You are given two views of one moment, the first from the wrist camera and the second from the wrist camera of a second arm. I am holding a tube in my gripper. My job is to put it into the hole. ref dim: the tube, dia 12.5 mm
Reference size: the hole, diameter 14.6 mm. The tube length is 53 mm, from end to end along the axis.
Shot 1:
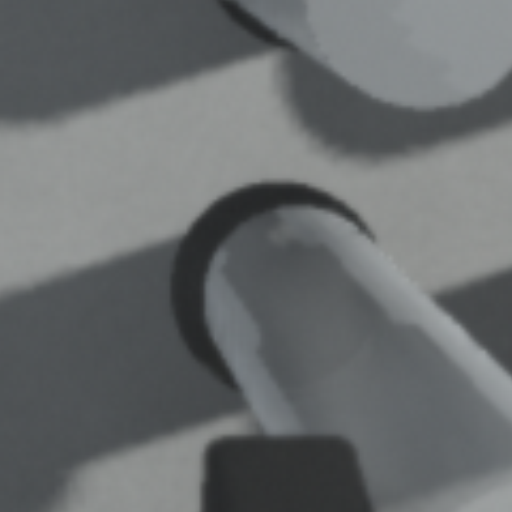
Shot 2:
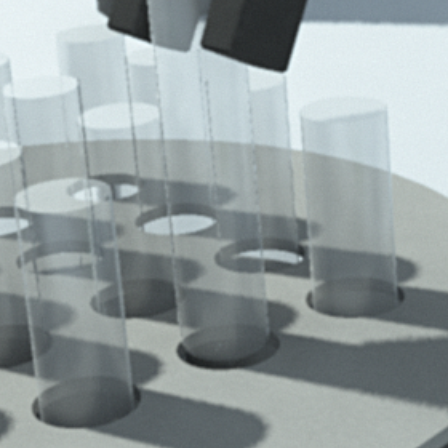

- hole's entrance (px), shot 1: [279, 290]
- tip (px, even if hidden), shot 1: [295, 296]
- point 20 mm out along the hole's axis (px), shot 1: [347, 380]
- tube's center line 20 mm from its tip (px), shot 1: [365, 387]
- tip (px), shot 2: [225, 342]
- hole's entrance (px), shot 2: [228, 346]
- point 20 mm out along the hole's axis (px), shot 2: [216, 213]
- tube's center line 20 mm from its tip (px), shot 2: [213, 209]
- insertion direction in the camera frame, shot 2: [0.09, 0.96, 0.28]
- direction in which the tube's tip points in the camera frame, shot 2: [0.09, 0.96, 0.28]
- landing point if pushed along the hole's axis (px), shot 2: [225, 343]
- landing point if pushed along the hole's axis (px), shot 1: [295, 296]
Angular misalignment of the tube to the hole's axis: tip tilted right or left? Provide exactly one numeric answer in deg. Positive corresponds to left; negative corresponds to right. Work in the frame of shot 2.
0.0
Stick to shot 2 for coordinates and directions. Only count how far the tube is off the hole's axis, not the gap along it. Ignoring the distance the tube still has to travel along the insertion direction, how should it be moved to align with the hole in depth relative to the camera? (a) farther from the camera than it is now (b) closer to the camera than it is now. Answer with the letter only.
b
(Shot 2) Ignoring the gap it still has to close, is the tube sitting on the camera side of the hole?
No
